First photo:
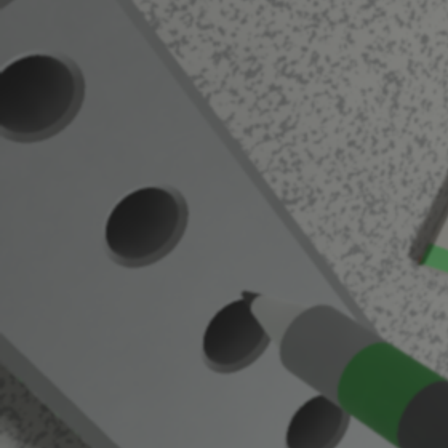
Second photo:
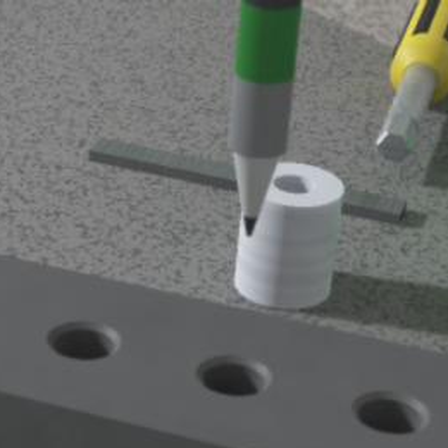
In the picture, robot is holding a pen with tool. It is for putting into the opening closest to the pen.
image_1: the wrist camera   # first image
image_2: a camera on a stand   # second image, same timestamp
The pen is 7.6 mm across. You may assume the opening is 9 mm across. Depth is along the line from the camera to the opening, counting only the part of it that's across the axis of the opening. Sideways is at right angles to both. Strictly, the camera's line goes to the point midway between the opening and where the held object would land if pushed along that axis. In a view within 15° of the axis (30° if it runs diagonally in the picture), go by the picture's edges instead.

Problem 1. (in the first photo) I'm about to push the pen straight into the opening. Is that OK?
Yes. It's lined up and straight, so push it straight in.
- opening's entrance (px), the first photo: (146, 225)
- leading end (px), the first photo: (244, 293)
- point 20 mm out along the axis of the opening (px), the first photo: (236, 286)
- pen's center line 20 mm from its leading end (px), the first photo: (352, 366)
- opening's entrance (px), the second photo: (233, 375)
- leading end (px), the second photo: (248, 235)
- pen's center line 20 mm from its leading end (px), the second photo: (262, 95)
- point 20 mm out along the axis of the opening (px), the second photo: (246, 248)
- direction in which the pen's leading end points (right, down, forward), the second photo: [-0.05, 0.83, 0.55]
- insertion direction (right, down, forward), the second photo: [-0.06, 0.83, 0.55]
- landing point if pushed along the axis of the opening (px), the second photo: (234, 374)
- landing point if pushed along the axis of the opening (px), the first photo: (144, 226)

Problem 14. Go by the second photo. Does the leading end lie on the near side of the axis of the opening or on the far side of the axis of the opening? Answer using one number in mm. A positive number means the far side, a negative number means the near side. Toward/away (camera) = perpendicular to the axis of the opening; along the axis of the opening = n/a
0

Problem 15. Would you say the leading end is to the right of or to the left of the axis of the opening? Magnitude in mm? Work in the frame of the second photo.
0 mm

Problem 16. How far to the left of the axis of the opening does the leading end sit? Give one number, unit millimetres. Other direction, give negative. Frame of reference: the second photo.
0
